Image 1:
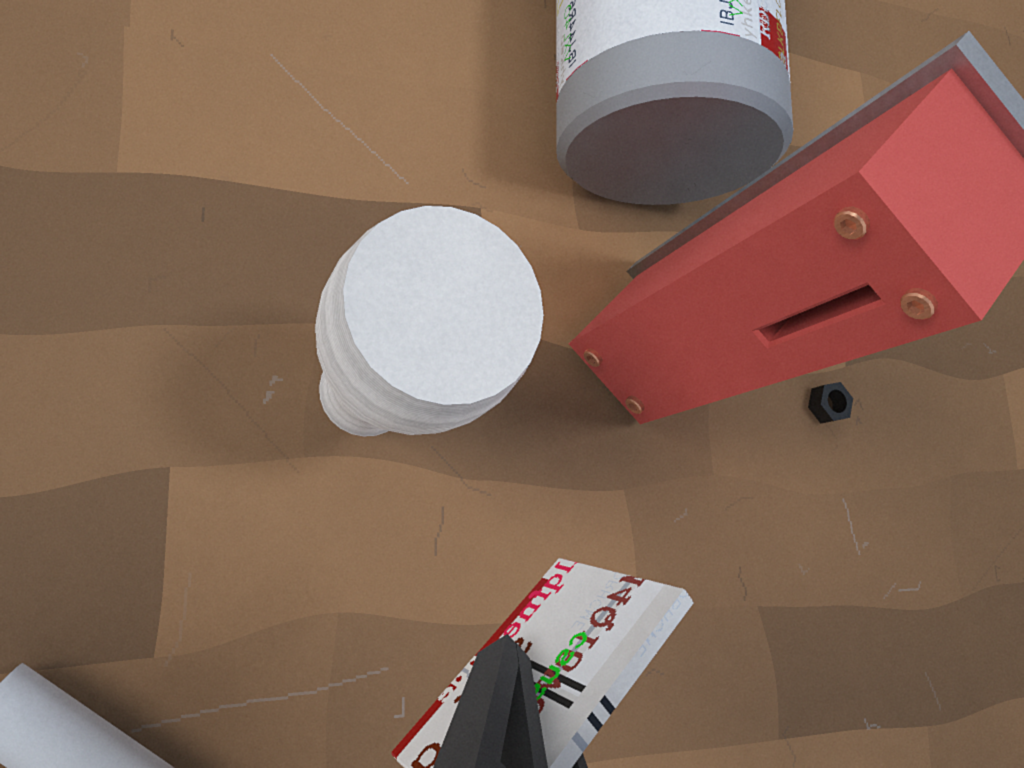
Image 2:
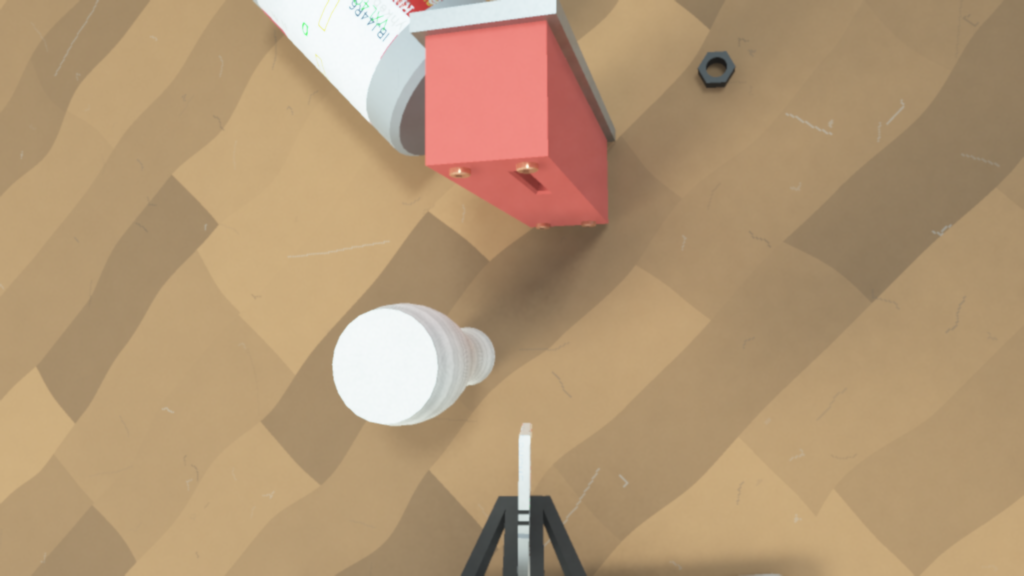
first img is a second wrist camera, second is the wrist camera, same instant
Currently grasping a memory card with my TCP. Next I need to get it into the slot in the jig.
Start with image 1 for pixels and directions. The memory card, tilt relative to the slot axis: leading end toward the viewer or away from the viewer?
away
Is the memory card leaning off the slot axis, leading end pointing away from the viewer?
yes
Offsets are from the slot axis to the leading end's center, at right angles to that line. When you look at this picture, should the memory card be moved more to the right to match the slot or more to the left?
left
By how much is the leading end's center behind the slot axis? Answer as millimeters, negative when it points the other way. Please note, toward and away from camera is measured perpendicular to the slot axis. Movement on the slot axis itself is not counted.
-6.2
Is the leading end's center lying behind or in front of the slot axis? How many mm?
in front, 6.2 mm
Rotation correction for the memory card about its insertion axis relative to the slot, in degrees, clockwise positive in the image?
-13.1
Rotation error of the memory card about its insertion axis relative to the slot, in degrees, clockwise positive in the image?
+13.1
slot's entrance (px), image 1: [812, 318]
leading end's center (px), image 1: [620, 577]
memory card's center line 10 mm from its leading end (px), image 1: [569, 639]
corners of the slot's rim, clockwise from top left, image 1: [756, 332], [866, 287], [879, 302], [766, 344]
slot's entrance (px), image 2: [531, 183]
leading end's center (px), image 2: [525, 428]
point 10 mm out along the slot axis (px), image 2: [532, 226]
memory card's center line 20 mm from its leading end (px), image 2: [524, 523]
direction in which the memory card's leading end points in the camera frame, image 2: [0.01, -1.00, 0.10]
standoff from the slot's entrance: 54.9 mm
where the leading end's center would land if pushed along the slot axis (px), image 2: [523, 177]
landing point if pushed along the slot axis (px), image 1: [842, 305]
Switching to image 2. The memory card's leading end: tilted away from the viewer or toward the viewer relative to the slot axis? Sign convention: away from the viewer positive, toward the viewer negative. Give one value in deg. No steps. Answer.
+2.0
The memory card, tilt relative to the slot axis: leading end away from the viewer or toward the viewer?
away
